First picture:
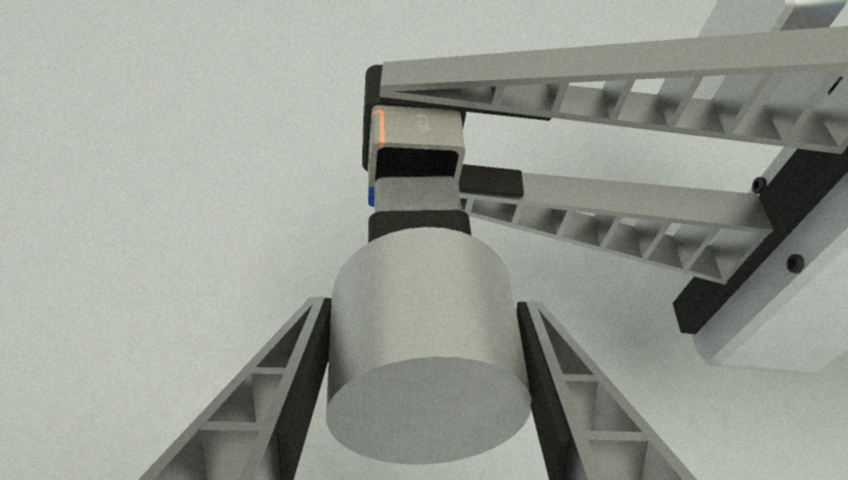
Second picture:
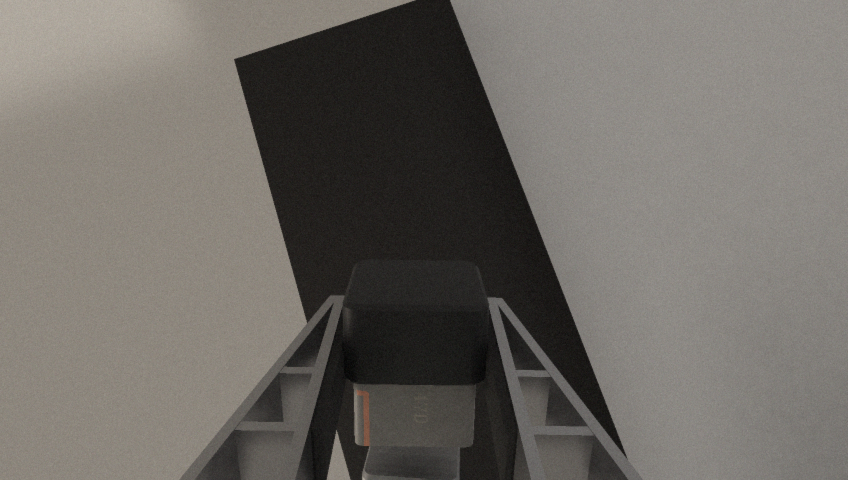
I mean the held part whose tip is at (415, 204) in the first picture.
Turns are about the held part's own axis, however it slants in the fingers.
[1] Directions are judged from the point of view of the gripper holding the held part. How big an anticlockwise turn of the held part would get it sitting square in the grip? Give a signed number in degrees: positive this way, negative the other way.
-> 2
